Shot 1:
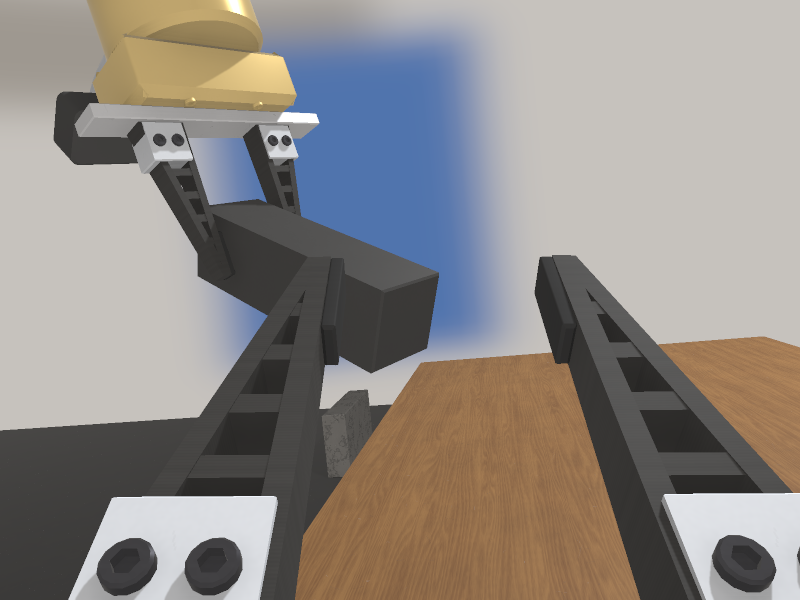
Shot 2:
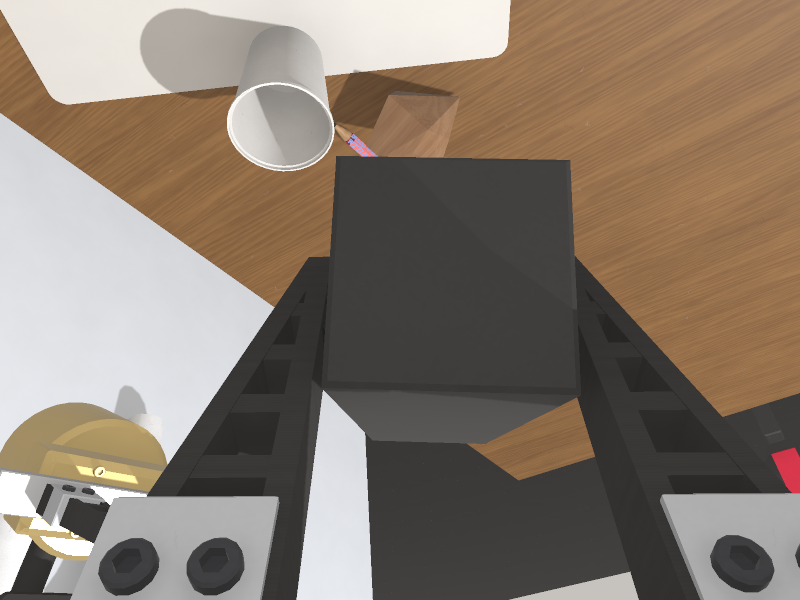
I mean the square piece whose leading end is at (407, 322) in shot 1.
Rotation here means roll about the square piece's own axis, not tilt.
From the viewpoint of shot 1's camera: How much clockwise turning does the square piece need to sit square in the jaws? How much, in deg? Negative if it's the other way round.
2
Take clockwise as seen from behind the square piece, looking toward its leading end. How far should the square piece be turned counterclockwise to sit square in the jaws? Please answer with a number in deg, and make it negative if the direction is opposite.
2
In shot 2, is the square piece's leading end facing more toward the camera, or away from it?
away
